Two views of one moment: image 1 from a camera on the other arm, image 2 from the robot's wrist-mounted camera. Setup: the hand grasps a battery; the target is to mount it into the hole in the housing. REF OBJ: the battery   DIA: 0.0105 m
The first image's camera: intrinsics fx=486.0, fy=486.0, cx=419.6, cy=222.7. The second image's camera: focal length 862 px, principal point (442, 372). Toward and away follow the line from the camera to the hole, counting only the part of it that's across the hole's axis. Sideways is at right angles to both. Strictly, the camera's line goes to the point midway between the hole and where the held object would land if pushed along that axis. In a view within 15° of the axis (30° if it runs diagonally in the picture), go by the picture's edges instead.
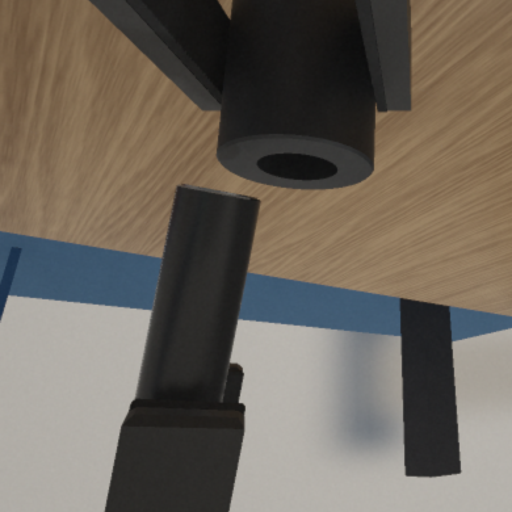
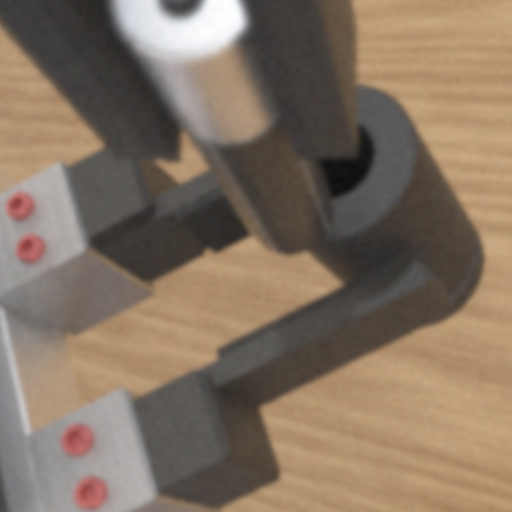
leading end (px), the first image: (220, 190)
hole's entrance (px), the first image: (297, 167)
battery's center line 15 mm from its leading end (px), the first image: (198, 302)
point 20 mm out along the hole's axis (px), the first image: (289, 305)
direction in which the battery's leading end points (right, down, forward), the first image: [0.19, -0.98, 0.01]
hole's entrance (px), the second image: (333, 158)
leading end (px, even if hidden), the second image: (291, 215)
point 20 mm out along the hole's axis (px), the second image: (259, 68)
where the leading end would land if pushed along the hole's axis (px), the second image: (310, 233)
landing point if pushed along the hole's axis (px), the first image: (224, 151)

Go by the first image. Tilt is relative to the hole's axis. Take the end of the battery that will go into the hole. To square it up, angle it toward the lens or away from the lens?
Away from the lens

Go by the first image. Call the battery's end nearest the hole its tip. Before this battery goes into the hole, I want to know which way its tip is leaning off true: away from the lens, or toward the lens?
Toward the lens

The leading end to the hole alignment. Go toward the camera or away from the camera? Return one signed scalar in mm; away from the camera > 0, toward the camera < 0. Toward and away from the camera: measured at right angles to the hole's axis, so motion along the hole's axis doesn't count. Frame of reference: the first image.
3

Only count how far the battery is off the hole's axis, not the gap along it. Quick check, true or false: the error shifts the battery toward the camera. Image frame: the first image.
True

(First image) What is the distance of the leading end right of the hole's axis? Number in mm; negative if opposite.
-10

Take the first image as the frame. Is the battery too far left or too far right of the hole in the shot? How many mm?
Left, 10 mm

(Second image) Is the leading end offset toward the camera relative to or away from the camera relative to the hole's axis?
toward

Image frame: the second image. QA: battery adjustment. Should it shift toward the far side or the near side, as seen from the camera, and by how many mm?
Far side, 6 mm

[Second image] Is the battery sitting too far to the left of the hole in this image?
Yes

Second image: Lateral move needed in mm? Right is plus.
9 mm
